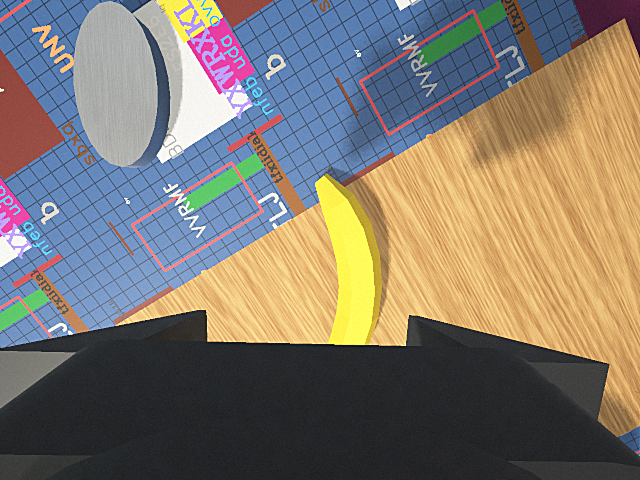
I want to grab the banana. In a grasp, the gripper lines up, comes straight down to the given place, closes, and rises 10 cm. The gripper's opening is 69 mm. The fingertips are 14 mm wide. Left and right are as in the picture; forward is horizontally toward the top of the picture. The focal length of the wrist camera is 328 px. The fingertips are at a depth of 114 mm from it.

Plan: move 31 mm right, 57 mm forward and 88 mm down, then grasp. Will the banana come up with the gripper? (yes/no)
no
